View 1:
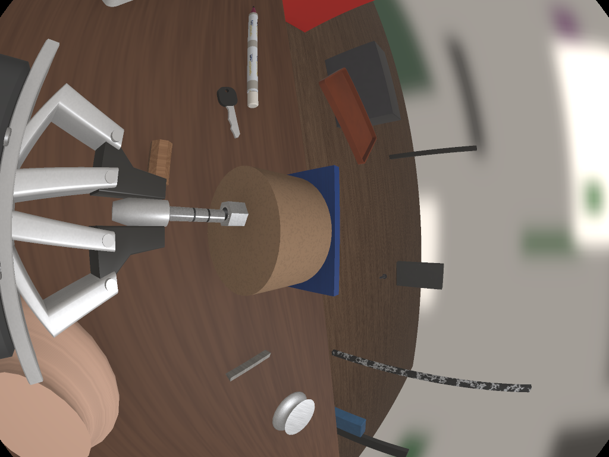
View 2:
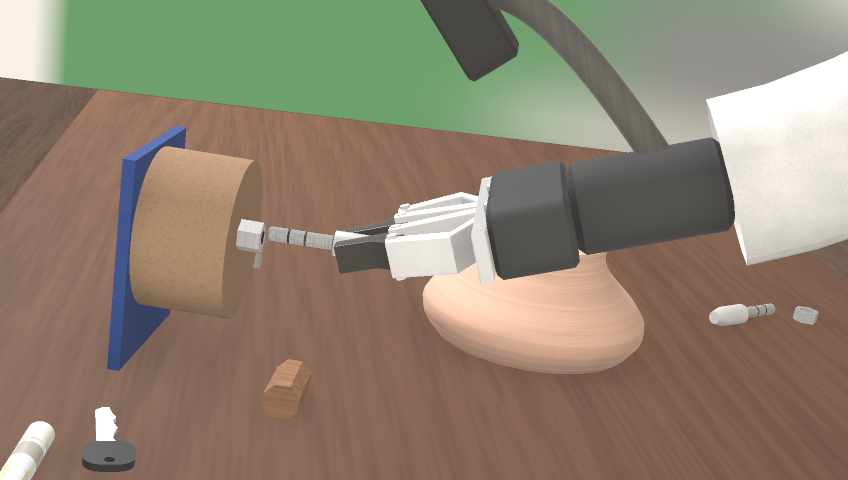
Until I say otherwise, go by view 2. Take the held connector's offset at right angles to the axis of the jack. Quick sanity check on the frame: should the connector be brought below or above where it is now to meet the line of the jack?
Below
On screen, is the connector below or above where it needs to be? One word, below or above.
above
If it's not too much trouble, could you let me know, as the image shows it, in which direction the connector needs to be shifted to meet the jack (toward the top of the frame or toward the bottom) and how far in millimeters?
Toward the bottom of the frame, 3 mm
